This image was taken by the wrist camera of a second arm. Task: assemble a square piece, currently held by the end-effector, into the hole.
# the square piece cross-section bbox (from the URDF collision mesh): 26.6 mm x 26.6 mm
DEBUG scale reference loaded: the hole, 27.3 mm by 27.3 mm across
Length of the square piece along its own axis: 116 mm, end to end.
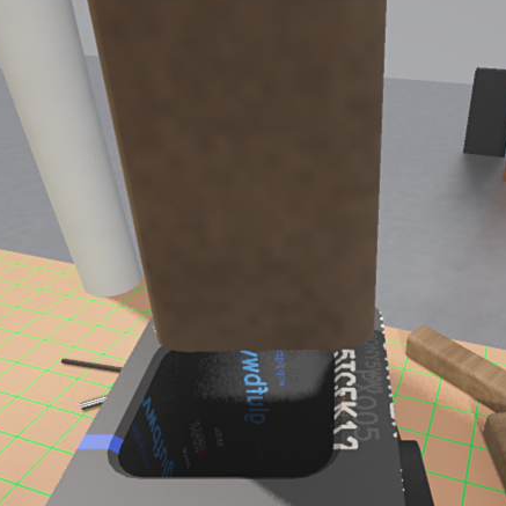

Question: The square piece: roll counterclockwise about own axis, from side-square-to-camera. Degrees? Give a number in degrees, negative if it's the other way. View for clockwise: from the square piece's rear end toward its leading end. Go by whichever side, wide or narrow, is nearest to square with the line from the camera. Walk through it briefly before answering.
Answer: Across its leading end, its midline runs from (176, 300) to (368, 298)
Square to the camera, that would run from (174, 306) to (367, 293)
So it's rolled about 7° clockwise
Answer: -7
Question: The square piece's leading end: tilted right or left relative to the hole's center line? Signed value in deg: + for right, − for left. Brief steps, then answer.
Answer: Leading end at (273, 299)
30 mm back along its center line: (255, 54)
If it were straight, that would be at (250, 56)
The difference has a component of 6.2 px right
At about 9.39 px/mm, that's 6.2 / 9.39 = 0.7 mm
Its rear end leans asin(0.7 / 30) = 1° that way, so its leading end points left
Answer: -1
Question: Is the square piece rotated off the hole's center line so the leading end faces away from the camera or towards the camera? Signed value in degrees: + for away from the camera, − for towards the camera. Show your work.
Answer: Leading end at (273, 299)
30 mm back along its center line: (255, 54)
If it were straight, that would be at (250, 56)
The difference has a component of 3.7 px away from the camera
At about 1.32 px/mm, that's 3.7 / 1.32 = 2.8 mm
Its rear end leans asin(2.8 / 30) = 5° that way, so its leading end points towards the camera
Answer: -5
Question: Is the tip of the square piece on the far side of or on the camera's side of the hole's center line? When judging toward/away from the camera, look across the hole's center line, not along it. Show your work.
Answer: Leading end at (273, 299), hole at (238, 393)
Gap along the axis ≈ 11.4 mm
Pushed straight in, it lands at (279, 363)
Its miss has a component of 24.4 px away from the camera
Scale that way ≈ 4.41 px/mm
Offset = 24.4 / 4.41 = 5.5 mm
Answer: far side
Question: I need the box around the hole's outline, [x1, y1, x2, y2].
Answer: [103, 336, 335, 472]
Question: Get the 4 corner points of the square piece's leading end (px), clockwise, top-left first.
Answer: (197, 264), (362, 262), (377, 348), (147, 352)
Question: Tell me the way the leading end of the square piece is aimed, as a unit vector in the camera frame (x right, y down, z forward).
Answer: [0.00, 0.87, 0.49]
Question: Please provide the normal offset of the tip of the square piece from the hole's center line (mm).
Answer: 8.5 mm
